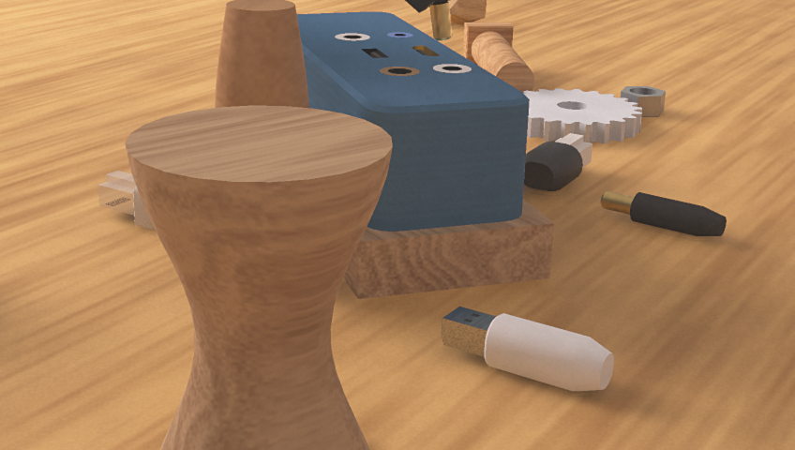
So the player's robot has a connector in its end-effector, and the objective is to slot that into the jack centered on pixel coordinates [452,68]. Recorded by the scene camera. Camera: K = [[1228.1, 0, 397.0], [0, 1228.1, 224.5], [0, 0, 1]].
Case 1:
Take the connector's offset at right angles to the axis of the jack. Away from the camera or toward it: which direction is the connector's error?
Away from the camera.

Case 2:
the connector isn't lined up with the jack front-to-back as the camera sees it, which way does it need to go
forward, toward the camera

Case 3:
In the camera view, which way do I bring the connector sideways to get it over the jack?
To the right

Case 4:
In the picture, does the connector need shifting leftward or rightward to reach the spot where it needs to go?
It needs shifting rightward.

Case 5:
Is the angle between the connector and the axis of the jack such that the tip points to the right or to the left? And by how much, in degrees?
9.4 degrees right

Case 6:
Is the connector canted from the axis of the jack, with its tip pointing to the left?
No
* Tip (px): (443, 39)
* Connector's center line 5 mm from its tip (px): (441, 21)
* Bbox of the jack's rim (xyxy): [441, 66, 462, 71]
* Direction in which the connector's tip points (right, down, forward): [0.13, 0.95, 0.30]

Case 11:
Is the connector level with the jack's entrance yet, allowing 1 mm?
No
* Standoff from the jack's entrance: 7 mm
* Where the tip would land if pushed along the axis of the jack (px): (442, 63)
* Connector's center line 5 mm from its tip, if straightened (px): (444, 21)
